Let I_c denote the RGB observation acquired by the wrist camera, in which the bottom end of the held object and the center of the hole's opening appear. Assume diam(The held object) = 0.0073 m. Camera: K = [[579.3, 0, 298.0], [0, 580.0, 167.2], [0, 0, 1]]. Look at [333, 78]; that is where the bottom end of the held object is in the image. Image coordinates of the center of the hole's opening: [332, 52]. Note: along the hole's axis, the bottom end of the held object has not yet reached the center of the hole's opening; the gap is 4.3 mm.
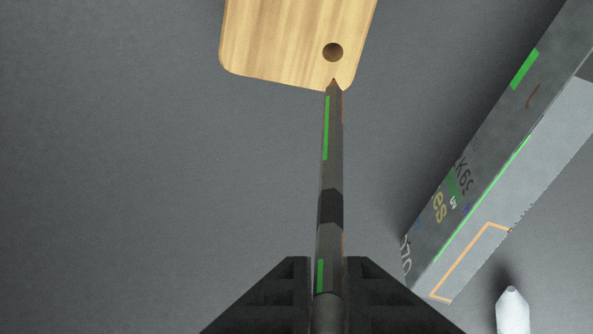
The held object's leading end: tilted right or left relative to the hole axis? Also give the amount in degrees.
2° right

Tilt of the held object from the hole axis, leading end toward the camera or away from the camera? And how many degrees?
2° away

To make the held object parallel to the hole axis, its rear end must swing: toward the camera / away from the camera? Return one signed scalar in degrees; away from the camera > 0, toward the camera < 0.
2

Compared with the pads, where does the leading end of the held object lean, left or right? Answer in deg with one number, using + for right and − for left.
4

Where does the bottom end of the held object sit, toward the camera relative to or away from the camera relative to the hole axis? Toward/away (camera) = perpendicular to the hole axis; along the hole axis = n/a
Away

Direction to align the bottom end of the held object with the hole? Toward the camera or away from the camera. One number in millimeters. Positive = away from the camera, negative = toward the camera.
-8.9
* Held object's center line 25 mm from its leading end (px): [332, 111]
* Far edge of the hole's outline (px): [333, 62]
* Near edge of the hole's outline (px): [332, 42]
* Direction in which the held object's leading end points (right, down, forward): [0.06, -0.58, 0.82]
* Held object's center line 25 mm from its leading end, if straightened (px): [335, 113]
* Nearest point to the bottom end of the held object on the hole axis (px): [333, 57]
